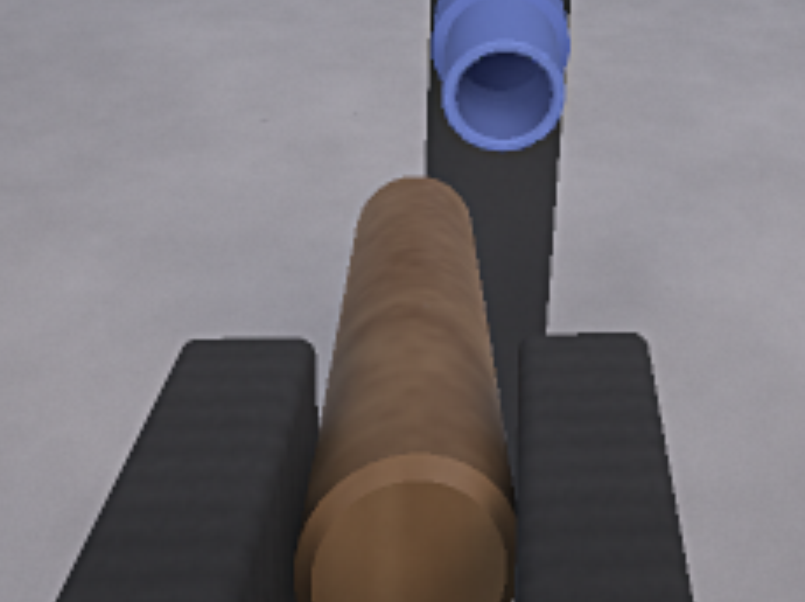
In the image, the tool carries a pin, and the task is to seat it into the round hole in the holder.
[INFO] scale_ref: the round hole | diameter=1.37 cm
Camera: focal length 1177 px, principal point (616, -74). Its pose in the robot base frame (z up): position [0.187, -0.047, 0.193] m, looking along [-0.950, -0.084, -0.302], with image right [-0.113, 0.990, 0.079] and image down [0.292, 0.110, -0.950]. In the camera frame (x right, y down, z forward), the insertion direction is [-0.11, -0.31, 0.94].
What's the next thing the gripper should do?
Tilt the pin's rear end 2° to the left and 16° further from the camera, pivoting on its tip. Shift the pin 11.1 mm to the right and 1.2 mm nearer to the camera. Then push it straight in.
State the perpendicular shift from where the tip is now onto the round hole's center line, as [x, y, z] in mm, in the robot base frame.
[-2.5, 10.7, 1.5]
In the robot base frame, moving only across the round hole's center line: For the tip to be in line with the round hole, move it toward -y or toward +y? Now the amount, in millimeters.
+y, 10.7 mm
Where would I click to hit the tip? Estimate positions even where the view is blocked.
(414, 230)
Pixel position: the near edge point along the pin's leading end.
(414, 182)
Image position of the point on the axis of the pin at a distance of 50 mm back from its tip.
(411, 422)
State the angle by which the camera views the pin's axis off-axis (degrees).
16°
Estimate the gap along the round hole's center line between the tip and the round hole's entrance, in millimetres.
31.6 mm
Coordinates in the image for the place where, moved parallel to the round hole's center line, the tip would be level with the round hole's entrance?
(425, 105)
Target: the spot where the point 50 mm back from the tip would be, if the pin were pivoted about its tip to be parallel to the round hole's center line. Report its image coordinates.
(381, 597)
